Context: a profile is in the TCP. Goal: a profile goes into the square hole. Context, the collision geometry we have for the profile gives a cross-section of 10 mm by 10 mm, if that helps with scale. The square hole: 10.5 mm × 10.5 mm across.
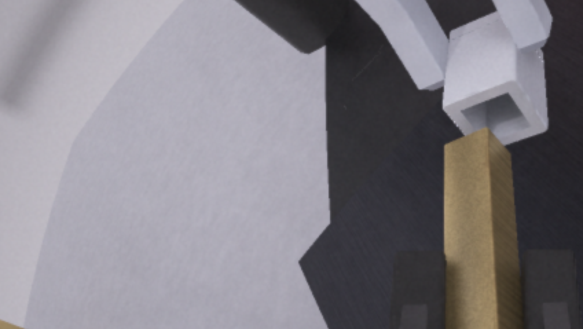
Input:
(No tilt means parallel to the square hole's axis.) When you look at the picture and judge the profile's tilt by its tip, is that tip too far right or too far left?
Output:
The tip is too far left.
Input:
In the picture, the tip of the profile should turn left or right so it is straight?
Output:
right
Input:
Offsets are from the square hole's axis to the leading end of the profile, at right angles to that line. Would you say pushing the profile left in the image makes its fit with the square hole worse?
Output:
Yes
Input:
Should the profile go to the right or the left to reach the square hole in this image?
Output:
The right
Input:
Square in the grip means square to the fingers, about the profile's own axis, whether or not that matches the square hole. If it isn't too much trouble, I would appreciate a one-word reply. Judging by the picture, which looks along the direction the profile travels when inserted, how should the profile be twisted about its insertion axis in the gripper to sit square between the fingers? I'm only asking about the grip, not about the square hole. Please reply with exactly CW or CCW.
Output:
CW
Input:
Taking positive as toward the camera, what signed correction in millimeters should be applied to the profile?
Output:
+4.6 mm
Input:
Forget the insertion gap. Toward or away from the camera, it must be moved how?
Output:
Toward the camera
